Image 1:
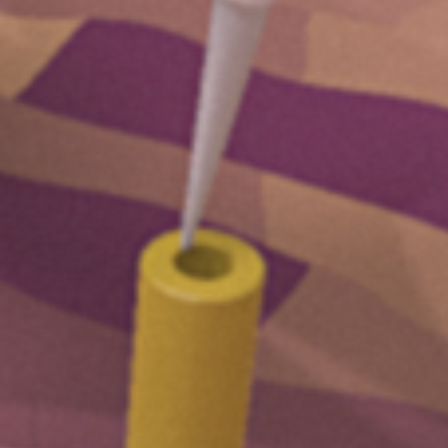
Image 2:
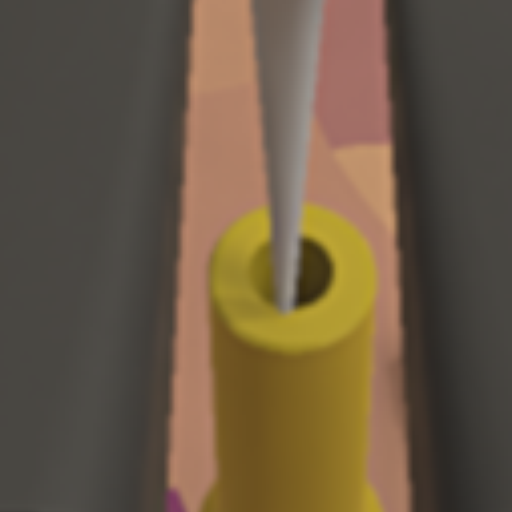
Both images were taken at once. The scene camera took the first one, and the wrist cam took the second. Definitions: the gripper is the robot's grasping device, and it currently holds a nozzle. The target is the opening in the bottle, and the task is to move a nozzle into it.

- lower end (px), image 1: (186, 244)
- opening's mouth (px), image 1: (203, 262)
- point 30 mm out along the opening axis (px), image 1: (226, 26)
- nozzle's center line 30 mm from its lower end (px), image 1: (235, 30)
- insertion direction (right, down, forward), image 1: [-0.05, 0.79, 0.62]
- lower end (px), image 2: (284, 307)
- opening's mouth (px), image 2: (291, 270)
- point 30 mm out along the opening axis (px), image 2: (292, 12)
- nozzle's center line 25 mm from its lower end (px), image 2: (286, 59)
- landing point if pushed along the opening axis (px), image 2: (284, 309)
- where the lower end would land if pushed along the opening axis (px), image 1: (186, 246)

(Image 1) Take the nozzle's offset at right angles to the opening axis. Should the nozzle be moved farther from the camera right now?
No

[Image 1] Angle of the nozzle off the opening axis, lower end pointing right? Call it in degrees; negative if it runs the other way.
-6

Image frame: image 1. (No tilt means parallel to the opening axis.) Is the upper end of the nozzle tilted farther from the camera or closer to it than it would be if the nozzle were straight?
closer

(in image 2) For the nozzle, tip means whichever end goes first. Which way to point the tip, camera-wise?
Away from the camera.

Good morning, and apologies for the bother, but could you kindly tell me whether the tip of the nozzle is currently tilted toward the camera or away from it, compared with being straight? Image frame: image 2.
Toward

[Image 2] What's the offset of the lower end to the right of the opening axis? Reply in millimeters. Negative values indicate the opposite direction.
-1

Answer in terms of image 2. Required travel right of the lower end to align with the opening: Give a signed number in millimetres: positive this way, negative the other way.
1
